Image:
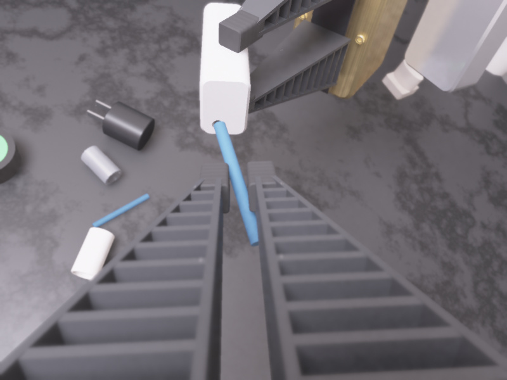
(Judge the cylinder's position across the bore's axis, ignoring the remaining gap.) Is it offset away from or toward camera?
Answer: Toward
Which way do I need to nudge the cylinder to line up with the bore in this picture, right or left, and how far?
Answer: Left, 1 mm
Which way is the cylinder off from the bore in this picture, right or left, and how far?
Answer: Right, 1 mm
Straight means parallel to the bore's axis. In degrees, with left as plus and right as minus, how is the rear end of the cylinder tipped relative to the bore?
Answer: -15°
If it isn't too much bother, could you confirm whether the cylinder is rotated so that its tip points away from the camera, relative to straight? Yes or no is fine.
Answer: No
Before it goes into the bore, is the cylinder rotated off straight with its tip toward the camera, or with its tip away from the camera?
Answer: It's rotated with its tip toward the camera.
